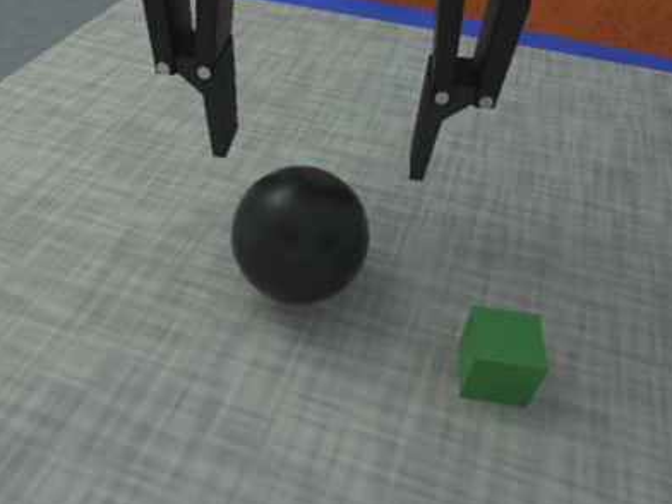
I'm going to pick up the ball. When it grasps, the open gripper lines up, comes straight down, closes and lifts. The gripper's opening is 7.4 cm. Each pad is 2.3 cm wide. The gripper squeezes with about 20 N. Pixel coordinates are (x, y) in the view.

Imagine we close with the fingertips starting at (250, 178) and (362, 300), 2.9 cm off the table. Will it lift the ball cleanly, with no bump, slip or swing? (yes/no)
yes
